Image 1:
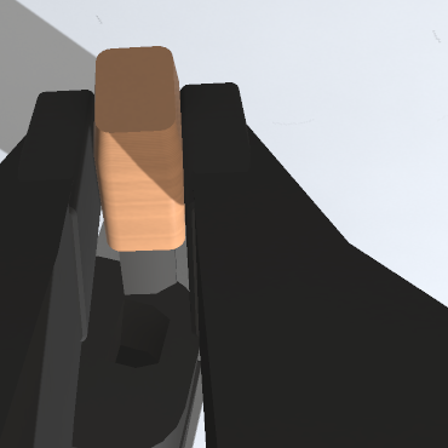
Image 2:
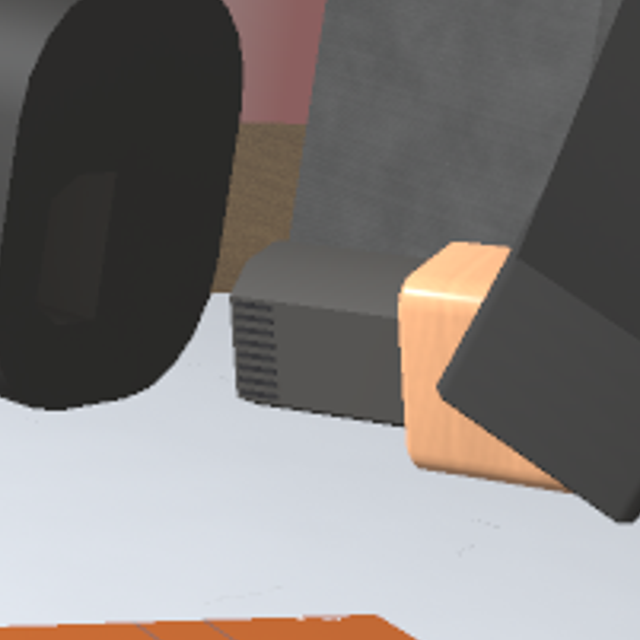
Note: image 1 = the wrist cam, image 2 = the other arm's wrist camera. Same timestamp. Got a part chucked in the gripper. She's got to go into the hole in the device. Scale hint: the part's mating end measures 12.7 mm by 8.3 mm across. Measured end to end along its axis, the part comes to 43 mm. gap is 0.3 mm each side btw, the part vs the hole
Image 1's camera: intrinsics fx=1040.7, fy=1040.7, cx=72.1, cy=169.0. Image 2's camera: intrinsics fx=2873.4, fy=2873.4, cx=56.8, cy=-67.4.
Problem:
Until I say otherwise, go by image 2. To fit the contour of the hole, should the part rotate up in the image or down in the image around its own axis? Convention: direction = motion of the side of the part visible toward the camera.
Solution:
Up
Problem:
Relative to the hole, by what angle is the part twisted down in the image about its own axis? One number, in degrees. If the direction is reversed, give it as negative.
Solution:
14.4
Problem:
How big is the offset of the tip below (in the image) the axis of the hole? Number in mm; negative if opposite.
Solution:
2
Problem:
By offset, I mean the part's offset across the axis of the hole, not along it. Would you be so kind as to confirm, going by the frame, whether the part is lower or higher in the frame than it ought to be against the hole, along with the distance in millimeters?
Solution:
Lower, 2 mm
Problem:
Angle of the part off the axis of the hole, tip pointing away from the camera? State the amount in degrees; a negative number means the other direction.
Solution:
-3.3
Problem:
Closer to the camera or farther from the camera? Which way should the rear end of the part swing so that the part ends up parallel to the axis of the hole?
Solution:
Closer
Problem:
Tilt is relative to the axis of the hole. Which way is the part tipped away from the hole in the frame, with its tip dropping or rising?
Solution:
dropping
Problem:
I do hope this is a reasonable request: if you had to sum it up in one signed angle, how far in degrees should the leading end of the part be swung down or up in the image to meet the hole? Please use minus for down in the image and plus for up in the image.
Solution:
+7.6°
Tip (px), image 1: x=149, y=260
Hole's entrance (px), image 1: x=139, y=334
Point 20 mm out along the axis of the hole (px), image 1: x=147, y=268
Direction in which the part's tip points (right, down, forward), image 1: [0.11, 0.59, 0.80]
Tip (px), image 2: x=255, y=328
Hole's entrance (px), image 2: x=74, y=249
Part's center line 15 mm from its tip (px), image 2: x=421, y=352
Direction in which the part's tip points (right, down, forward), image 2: [-0.85, -0.05, 0.53]
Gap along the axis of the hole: 19 mm
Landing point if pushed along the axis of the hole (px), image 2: x=71, y=273
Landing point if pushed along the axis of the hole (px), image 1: x=142, y=324
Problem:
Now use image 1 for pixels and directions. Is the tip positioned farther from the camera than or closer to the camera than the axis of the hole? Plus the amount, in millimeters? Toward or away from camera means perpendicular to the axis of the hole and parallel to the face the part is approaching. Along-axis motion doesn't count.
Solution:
Farther, 2 mm
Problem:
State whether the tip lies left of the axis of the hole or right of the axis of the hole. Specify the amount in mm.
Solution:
0 mm
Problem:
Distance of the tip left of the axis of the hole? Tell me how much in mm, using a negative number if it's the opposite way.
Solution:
0
